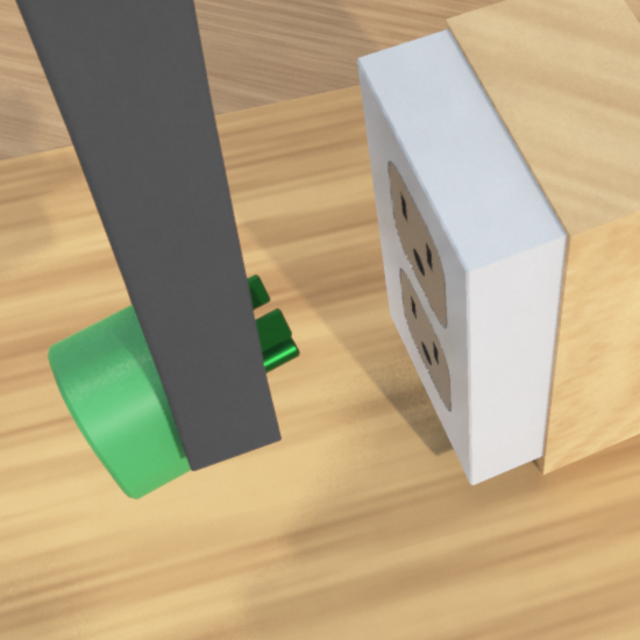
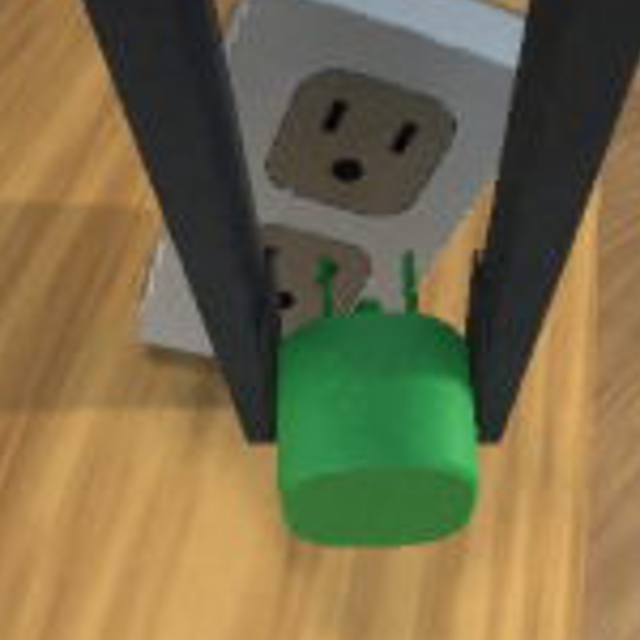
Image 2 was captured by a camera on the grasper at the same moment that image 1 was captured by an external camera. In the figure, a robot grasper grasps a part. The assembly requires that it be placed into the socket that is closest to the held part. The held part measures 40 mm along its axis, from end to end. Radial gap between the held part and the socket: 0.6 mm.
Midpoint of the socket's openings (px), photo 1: [417, 246]
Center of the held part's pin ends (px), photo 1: [284, 322]
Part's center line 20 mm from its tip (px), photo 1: [189, 373]
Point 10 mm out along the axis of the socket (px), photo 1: [370, 263]
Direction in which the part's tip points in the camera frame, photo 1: [0.85, -0.47, 0.23]
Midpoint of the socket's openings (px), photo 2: [358, 147]
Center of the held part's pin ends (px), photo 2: [367, 283]
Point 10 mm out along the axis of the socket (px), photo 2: [356, 183]
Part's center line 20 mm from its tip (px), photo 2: [373, 389]
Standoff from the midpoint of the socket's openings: 29.4 mm
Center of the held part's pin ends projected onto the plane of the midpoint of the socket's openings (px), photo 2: [372, 166]
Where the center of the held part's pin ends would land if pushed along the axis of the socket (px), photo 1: [425, 270]

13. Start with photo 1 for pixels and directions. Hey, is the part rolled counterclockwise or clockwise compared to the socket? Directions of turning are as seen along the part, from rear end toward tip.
Counterclockwise

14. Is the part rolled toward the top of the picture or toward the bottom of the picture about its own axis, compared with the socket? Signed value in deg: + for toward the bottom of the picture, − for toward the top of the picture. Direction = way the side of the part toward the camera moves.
-22

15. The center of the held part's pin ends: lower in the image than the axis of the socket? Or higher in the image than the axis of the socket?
Lower

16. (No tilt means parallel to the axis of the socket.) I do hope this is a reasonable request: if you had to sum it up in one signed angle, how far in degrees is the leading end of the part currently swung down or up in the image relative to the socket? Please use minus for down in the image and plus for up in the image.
+8°

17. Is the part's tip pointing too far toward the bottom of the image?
No

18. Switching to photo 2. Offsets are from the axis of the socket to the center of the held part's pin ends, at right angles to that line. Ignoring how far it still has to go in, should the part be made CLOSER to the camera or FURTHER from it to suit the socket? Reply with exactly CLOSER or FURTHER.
CLOSER

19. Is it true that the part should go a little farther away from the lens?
No
